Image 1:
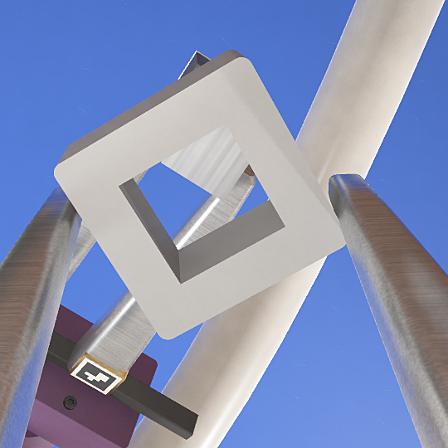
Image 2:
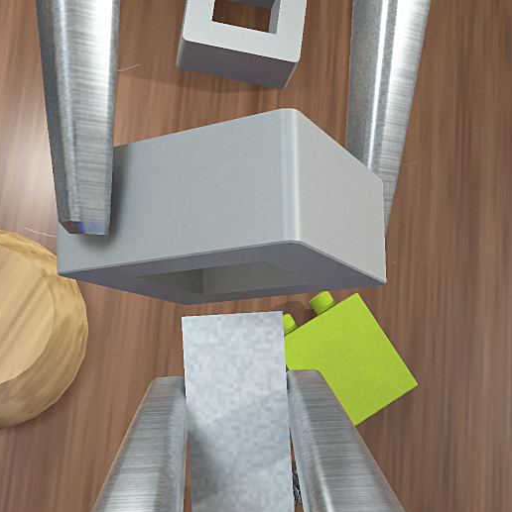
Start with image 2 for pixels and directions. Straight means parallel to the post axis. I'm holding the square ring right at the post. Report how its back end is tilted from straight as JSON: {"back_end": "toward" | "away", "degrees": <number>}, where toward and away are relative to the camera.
{"back_end": "away", "degrees": 2}

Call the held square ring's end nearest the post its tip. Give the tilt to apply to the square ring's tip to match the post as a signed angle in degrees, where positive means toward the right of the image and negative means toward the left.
+2°

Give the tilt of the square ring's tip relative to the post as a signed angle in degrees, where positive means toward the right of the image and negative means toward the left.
-2°

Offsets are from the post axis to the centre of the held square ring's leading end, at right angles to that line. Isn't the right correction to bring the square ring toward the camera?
No
